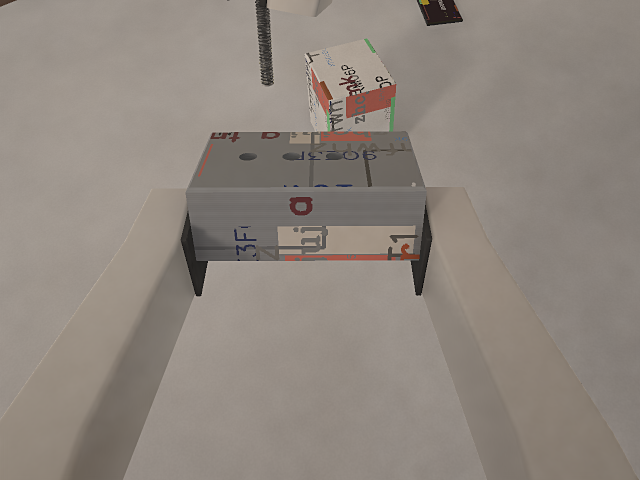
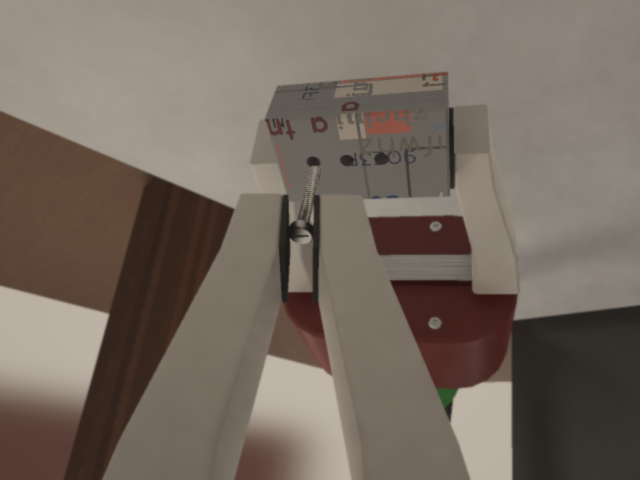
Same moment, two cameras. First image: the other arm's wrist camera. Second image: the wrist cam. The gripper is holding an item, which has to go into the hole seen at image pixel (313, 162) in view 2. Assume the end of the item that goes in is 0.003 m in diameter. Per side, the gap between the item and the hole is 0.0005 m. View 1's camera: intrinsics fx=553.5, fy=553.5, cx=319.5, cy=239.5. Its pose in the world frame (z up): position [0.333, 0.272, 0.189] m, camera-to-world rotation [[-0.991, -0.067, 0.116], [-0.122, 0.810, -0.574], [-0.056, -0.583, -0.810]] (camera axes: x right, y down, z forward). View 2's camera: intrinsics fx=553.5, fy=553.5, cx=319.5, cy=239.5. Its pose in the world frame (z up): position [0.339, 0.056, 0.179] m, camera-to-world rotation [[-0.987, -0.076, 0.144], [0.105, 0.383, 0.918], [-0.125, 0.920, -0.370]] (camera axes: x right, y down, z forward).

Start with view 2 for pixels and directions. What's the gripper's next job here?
Move the item 1 mm to the left and 9 mm further from the camera. Then slide it straight in.
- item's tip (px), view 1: [267, 84]
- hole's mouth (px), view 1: [248, 156]
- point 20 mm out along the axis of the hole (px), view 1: [240, 64]
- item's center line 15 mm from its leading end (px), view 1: [262, 11]
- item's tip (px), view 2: [315, 169]
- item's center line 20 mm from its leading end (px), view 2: [302, 228]
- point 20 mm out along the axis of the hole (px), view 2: [300, 211]
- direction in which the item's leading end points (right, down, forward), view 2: [0.15, -0.74, 0.65]
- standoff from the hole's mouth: 13 mm
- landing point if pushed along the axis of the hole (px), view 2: [323, 137]
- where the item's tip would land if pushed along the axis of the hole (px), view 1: [270, 141]
